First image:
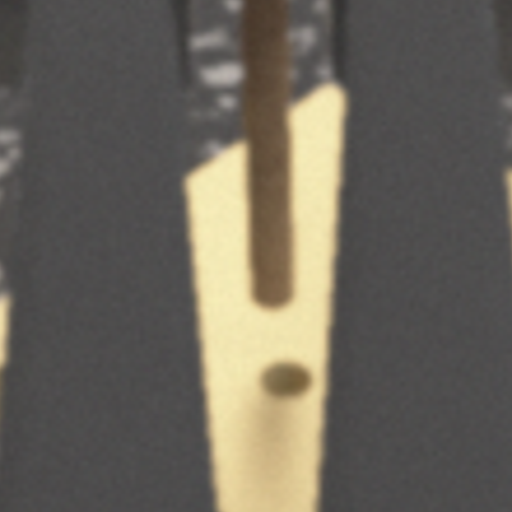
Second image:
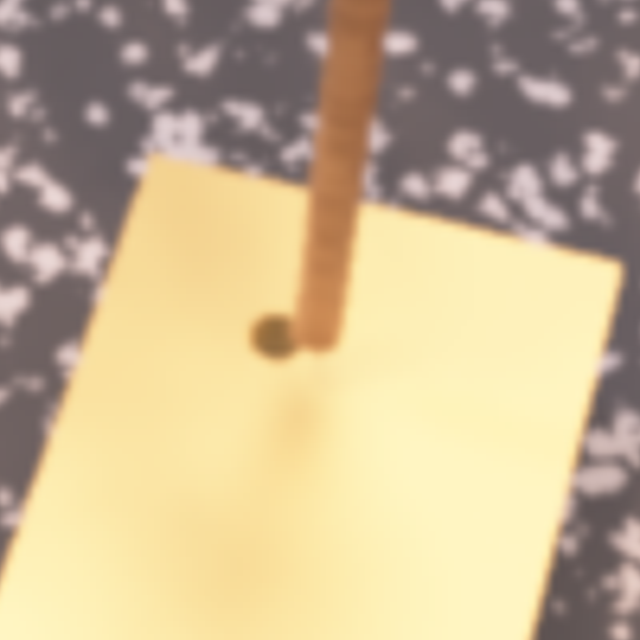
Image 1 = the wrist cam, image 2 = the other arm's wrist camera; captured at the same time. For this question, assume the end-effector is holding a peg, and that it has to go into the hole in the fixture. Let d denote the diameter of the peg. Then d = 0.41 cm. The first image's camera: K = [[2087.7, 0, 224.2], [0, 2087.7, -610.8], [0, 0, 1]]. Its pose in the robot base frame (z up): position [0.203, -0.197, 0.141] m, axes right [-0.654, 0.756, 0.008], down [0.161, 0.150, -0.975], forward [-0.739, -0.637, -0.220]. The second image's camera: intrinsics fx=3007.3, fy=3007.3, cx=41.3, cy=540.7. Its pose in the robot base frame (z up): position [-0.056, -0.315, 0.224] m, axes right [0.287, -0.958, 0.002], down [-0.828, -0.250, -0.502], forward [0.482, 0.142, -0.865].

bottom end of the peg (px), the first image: [272, 298]
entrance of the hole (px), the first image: [286, 379]
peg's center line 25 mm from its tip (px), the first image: [265, 49]
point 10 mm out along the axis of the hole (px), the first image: [288, 275]
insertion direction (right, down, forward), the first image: [-0.01, 0.98, 0.22]
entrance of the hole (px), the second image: [276, 337]
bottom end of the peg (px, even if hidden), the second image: [316, 338]
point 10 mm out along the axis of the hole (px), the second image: [285, 266]
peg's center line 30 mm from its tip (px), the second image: [351, 76]
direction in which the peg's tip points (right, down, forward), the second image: [-0.01, 0.57, 0.82]
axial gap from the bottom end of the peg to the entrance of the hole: 0.48 cm
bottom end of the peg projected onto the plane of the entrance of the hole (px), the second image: [312, 371]
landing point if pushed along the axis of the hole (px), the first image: [271, 346]
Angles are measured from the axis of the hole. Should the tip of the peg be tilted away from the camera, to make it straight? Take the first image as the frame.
No
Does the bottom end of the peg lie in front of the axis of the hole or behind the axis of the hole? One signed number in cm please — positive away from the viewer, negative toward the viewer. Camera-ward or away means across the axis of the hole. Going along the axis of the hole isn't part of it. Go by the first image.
0.41
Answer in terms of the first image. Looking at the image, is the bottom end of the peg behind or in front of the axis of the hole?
behind
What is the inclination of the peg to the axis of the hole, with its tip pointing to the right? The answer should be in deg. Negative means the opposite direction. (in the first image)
2.1
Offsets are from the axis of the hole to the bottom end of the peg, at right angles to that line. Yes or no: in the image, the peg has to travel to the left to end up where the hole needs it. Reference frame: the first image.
No
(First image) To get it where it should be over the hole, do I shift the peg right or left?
right
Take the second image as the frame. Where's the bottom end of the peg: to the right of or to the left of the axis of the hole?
right
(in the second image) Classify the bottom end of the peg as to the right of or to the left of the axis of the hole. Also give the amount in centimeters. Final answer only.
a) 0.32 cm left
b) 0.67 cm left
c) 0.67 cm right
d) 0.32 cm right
d
